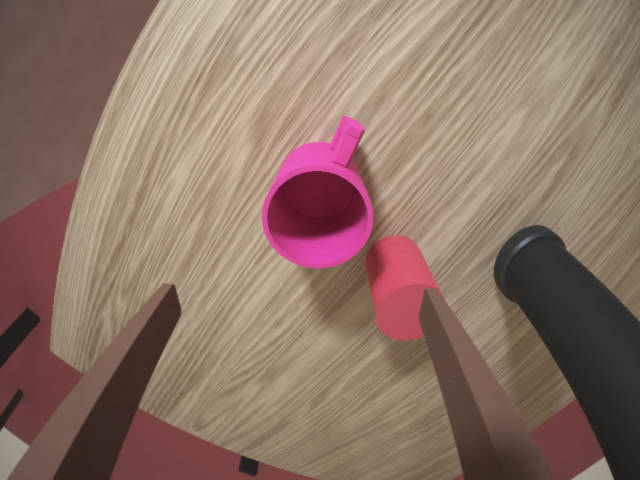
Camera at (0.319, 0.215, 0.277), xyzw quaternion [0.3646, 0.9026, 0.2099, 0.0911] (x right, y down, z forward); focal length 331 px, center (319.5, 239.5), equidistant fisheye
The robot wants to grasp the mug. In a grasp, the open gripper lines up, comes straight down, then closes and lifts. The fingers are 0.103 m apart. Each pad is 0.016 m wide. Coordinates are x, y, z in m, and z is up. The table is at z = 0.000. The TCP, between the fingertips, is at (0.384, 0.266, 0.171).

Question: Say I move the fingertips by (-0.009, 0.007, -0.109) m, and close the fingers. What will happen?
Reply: It's held firmly, and lifts cleanly.

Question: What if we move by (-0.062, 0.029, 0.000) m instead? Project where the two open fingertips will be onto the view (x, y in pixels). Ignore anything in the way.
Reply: (331, 253) and (560, 254)

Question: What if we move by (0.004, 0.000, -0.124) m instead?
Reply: (237, 202) and (374, 204)
